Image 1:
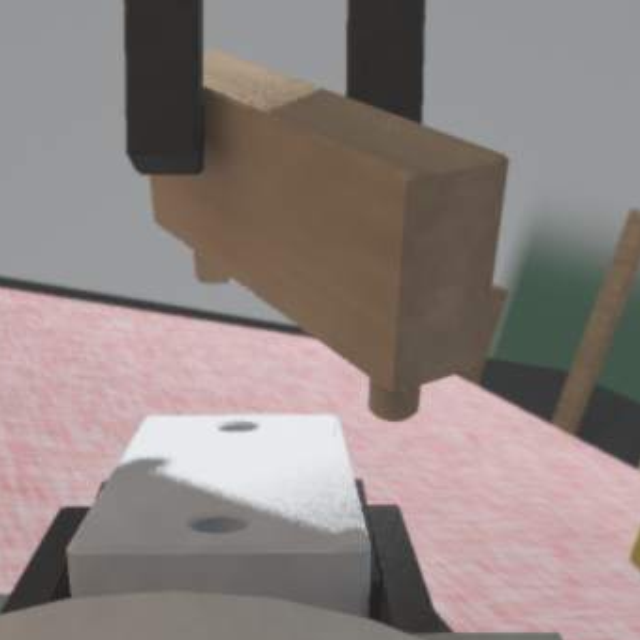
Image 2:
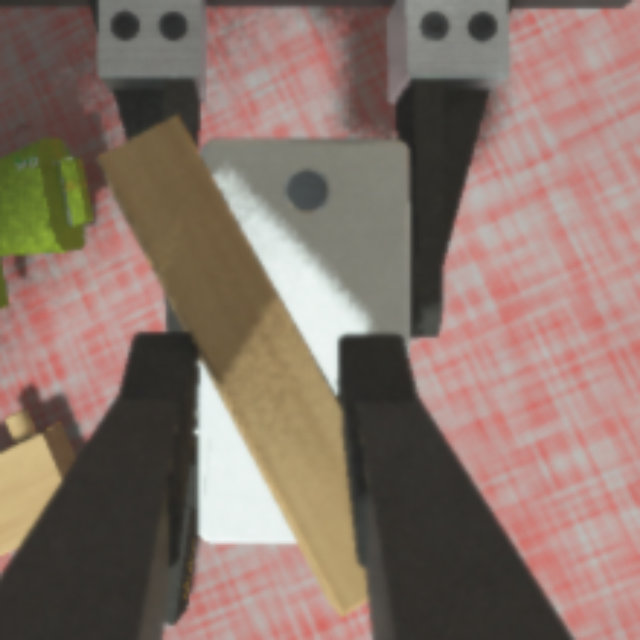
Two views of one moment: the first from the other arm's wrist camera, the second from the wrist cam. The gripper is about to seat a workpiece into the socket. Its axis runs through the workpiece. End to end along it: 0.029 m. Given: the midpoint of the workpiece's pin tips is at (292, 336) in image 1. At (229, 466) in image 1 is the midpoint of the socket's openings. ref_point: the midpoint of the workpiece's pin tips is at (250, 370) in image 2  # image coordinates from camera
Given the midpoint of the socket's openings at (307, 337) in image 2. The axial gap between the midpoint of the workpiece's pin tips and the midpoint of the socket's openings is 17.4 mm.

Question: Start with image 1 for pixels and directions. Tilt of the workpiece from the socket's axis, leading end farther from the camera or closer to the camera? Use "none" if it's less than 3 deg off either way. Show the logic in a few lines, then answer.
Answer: If it were straight, the workpiece would be seen about 82° from end-on
It's seen about 64° from end-on
Its back end leans 82 - 64 = 18° closer to the camera, so its leading end points farther from the camera
Answer: Farther

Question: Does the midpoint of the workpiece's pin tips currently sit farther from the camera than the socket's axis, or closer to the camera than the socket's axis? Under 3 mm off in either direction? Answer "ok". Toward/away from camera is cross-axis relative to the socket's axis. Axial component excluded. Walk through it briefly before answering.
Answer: Leading end at (292, 336), socket at (229, 466)
Gap along the axis ≈ 17.4 mm
Pushed straight in, it lands at (293, 462)
Its miss has a component of 2.3 px farther from the camera
Scale that way ≈ 2.0 px/mm
Offset = 2.3 / 2.0 = 1.2 mm
Answer: ok

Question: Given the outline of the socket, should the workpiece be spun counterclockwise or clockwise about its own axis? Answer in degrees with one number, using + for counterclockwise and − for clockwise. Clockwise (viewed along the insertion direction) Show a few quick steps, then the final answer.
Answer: Across its leading end, its midline runs from (274, 341) to (310, 331)
Matched to the socket, that would run from (271, 337) to (314, 336)
So it's rolled about 30° counterclockwise
Answer: -30

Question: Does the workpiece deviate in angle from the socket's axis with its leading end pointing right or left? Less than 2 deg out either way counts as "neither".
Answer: neither

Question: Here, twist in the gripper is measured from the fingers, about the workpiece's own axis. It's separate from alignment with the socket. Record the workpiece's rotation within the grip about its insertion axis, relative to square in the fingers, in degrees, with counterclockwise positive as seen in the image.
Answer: +30°

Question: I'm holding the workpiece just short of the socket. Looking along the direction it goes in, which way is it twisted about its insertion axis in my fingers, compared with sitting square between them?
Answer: Counterclockwise
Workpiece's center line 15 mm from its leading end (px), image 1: (291, 223)
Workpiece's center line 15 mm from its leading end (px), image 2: (252, 358)
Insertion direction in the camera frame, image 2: [0.00, 0.08, 1.00]
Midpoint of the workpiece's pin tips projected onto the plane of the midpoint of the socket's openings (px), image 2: (251, 346)
